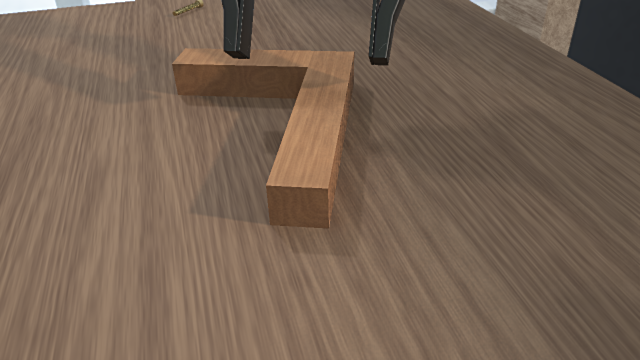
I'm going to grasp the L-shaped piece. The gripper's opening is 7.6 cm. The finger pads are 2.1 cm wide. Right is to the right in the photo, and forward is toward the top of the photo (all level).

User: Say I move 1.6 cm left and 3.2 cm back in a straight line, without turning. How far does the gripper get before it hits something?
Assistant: All the way
